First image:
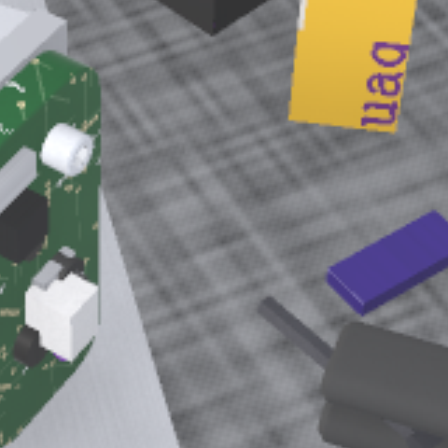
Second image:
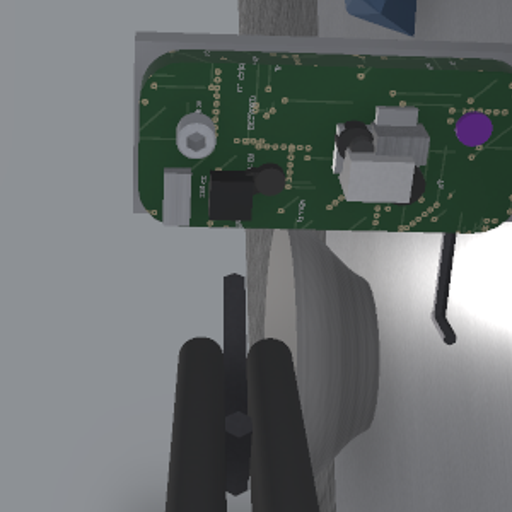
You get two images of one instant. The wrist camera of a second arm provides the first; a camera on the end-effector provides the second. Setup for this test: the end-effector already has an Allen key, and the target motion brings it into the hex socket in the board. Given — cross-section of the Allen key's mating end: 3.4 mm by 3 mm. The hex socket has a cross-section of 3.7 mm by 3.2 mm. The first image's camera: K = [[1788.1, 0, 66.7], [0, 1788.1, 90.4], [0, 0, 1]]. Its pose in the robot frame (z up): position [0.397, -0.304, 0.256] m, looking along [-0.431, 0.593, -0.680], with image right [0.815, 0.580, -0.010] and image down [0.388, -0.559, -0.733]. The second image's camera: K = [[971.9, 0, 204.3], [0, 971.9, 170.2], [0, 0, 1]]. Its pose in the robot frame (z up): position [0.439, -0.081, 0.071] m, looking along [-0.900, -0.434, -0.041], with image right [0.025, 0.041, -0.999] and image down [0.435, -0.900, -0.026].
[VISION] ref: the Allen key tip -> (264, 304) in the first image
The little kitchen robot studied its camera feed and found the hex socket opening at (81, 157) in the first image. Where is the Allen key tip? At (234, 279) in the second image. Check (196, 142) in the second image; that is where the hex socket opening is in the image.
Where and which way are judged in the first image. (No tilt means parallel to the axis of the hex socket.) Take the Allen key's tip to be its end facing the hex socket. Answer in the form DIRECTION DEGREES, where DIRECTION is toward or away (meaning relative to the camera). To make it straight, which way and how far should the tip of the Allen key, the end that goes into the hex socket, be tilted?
toward 12

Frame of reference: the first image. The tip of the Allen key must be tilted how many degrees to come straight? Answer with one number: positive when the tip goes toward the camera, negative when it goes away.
+12°

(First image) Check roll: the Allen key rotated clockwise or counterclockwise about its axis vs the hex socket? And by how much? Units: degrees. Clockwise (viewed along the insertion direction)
Counterclockwise, 2°

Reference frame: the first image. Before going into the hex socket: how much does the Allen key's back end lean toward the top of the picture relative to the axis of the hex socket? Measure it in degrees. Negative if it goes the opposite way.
-12

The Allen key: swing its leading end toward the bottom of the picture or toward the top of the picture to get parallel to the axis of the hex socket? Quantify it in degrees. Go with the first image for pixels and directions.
Down, 12°
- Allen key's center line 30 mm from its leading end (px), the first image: (419, 436)
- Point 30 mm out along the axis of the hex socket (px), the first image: (253, 241)
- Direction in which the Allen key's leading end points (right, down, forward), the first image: [-0.62, -0.51, 0.60]
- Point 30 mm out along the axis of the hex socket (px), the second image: (199, 227)
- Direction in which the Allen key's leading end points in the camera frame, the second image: [0.02, -0.67, 0.74]
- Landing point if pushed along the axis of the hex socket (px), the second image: (223, 171)
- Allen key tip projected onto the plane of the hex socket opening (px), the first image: (61, 201)
